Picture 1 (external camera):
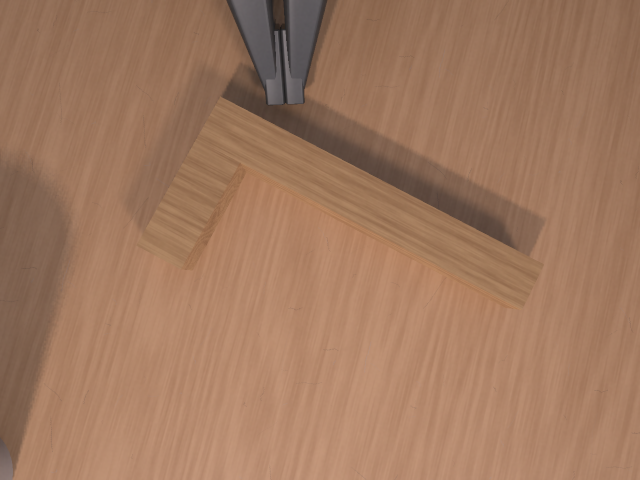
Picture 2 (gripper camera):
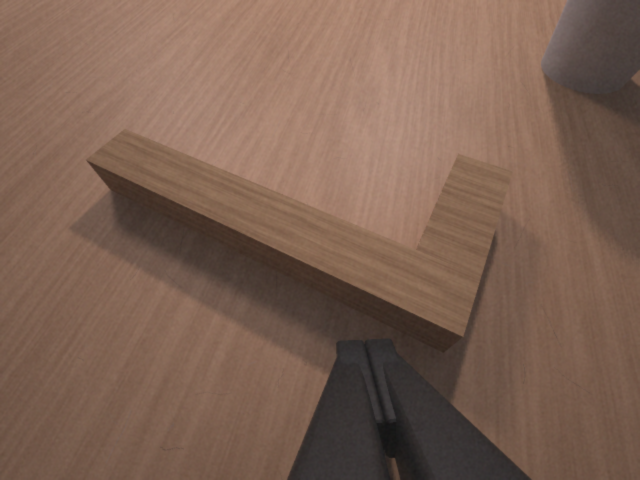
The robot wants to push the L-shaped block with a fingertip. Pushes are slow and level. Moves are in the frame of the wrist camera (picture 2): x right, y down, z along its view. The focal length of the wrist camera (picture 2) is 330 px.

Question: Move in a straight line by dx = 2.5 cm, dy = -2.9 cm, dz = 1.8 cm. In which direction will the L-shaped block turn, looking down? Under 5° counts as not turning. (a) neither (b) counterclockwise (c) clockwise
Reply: b

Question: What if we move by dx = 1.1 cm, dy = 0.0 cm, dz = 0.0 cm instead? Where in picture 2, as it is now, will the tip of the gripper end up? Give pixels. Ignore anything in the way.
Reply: (397, 354)
